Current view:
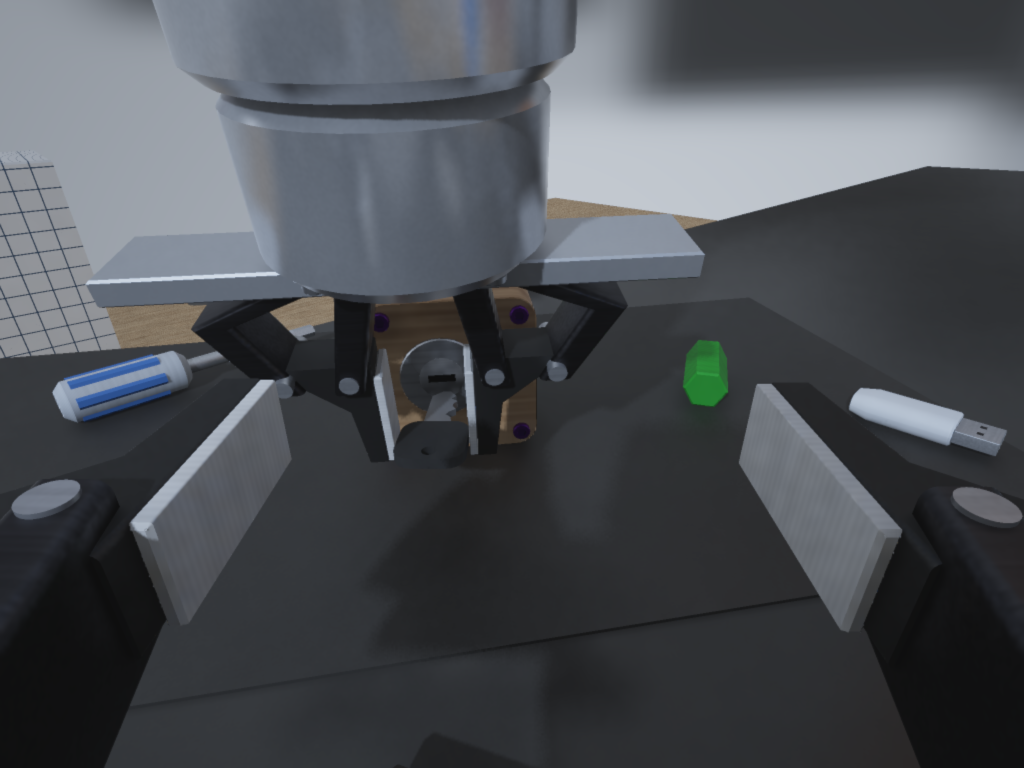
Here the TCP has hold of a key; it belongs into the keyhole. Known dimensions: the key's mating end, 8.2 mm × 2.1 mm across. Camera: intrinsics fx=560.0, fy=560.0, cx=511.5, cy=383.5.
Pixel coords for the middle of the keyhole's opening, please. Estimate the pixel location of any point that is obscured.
[442, 378]
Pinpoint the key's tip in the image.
[447, 394]
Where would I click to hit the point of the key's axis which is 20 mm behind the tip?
[437, 427]
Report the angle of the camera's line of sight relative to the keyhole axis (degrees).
26°
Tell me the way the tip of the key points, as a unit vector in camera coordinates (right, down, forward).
[0.04, -0.45, 0.89]
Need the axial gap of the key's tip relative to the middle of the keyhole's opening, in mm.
5.1 mm
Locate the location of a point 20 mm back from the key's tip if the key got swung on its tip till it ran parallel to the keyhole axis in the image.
[446, 427]
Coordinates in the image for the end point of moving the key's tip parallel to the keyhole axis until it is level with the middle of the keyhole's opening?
[447, 387]
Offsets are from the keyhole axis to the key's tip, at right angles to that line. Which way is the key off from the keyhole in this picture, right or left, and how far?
Right, 2.0 mm
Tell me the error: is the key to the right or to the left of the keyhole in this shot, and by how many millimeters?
To the right, 2.0 millimeters
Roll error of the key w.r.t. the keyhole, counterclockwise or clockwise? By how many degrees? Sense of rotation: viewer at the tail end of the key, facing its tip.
0°
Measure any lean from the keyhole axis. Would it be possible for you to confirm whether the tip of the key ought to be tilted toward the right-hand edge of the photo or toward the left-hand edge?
It ought to be tilted toward the left-hand edge.
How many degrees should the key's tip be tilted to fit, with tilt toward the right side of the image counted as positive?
-7°
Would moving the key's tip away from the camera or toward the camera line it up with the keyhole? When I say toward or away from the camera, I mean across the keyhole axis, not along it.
toward
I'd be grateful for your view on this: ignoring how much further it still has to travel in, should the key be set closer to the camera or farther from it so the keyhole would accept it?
closer
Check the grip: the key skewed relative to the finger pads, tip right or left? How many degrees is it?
right, 7°
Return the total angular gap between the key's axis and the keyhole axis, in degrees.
7°
